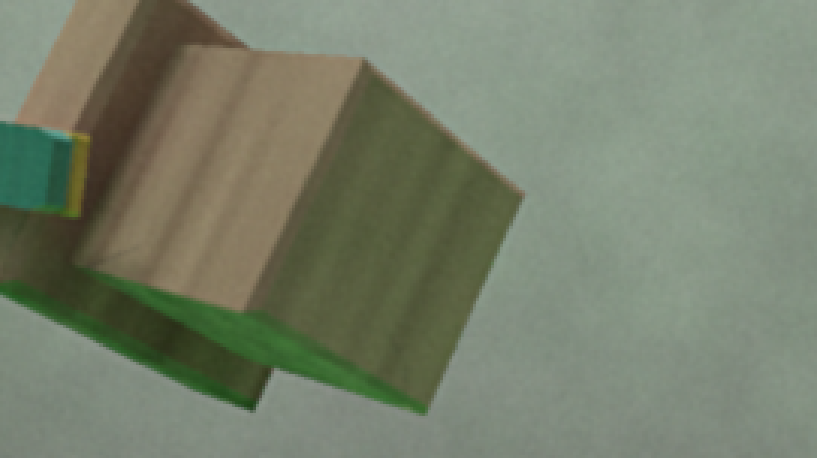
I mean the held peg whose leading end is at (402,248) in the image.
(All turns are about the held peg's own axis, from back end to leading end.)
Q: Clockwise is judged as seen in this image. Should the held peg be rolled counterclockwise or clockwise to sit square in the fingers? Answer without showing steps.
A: Counterclockwise
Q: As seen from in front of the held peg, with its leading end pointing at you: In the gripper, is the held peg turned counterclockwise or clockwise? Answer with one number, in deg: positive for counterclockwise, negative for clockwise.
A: -20
